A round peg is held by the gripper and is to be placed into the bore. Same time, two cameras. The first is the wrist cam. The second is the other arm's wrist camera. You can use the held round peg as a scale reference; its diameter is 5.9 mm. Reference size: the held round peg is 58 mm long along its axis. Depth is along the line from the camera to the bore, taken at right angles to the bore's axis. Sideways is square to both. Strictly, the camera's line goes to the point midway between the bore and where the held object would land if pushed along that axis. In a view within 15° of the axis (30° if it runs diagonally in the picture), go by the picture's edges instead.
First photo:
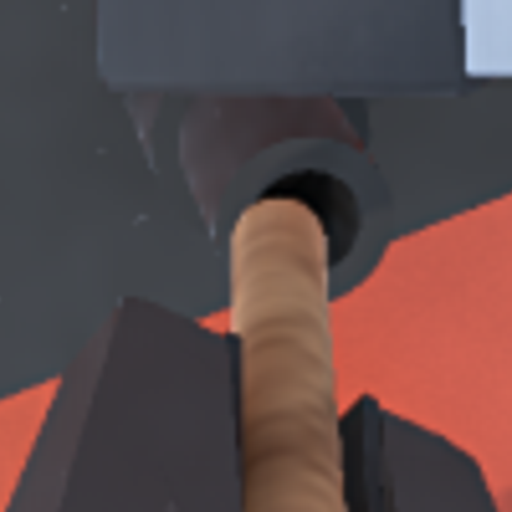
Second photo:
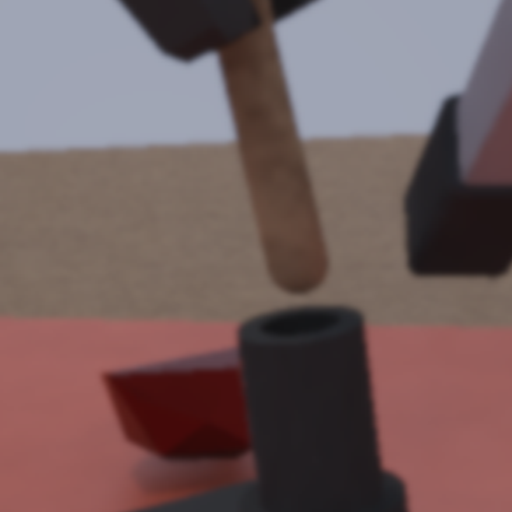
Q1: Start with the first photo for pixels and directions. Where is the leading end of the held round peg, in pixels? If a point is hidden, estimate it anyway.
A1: (277, 224)
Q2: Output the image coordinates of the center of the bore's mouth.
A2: (305, 223)
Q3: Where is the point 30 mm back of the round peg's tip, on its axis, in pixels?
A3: (287, 466)
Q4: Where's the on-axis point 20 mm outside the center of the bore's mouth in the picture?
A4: (368, 341)
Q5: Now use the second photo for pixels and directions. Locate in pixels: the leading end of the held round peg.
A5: (304, 293)
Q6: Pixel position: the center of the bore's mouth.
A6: (299, 323)
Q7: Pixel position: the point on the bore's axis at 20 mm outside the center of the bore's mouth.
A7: (271, 111)
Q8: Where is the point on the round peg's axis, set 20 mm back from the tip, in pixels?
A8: (255, 84)
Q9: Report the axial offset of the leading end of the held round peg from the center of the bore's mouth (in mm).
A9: 2.2 mm
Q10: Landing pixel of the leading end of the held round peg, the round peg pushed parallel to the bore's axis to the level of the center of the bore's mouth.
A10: (307, 315)
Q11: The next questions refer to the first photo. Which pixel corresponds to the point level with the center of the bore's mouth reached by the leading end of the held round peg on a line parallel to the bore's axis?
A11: (271, 212)
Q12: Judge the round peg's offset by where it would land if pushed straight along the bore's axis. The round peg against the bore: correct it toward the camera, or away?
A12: away
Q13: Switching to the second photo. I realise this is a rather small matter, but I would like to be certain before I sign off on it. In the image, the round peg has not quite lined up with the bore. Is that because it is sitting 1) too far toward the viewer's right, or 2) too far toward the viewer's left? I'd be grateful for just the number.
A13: 1
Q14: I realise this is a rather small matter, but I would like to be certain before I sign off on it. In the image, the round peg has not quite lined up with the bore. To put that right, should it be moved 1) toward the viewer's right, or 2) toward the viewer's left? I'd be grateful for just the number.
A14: 2
